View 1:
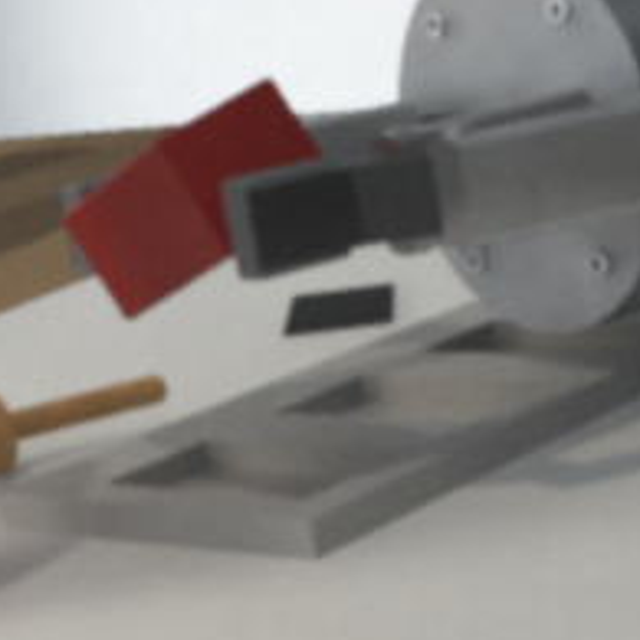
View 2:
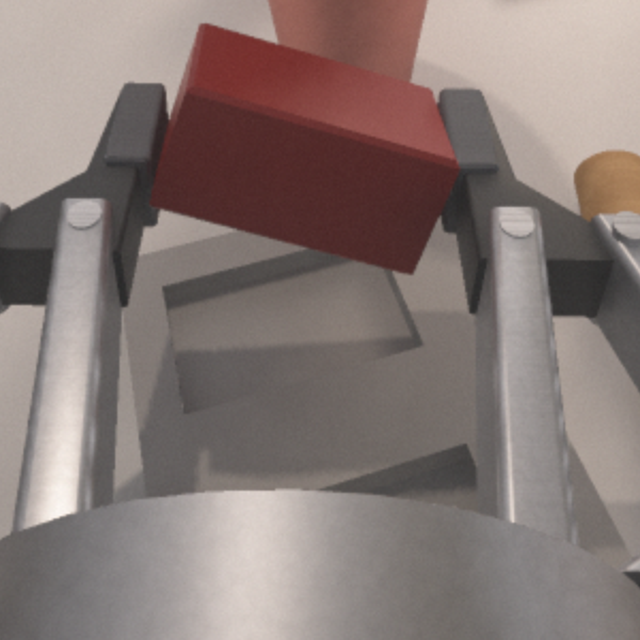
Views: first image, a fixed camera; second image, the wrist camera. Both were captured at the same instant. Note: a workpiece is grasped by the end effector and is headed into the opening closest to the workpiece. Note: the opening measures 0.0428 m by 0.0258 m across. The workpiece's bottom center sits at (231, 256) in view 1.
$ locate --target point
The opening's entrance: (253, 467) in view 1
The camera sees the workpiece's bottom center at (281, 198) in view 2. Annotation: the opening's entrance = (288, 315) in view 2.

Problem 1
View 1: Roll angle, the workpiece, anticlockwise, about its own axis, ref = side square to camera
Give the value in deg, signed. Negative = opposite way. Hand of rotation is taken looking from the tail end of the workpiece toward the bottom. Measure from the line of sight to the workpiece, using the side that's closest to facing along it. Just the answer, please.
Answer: +29.6
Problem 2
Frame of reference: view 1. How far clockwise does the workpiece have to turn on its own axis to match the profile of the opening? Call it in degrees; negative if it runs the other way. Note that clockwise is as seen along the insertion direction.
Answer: -16.4
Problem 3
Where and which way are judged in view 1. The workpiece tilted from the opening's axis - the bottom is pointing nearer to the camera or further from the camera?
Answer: nearer
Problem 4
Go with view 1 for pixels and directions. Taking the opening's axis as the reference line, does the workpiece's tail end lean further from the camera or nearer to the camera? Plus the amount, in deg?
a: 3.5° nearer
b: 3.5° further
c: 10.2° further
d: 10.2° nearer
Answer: c
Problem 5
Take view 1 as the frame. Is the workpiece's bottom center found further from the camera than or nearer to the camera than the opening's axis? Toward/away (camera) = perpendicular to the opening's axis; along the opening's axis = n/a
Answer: further
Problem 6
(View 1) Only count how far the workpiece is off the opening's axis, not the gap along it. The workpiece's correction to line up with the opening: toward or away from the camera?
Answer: Toward
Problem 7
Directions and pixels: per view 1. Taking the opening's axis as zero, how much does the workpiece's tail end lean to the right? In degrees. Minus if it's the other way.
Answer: -23.8
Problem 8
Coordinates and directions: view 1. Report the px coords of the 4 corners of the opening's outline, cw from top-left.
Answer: (103, 483), (206, 439), (405, 452), (305, 499)
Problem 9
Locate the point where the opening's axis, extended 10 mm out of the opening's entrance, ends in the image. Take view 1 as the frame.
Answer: (243, 408)
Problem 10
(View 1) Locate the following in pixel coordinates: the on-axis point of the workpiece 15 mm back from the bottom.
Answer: (180, 177)
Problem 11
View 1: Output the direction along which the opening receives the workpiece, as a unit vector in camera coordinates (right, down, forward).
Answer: [0.14, 0.97, 0.22]
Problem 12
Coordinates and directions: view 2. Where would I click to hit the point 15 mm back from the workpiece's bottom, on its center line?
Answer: (311, 118)
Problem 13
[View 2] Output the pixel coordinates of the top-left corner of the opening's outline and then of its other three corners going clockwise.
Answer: (161, 286), (374, 231), (424, 345), (184, 414)
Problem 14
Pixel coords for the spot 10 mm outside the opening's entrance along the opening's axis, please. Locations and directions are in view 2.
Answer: (285, 281)
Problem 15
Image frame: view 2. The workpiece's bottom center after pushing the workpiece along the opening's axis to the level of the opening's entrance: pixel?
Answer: (291, 326)
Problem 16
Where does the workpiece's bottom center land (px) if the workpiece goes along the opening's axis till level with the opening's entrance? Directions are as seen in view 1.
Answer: (263, 463)
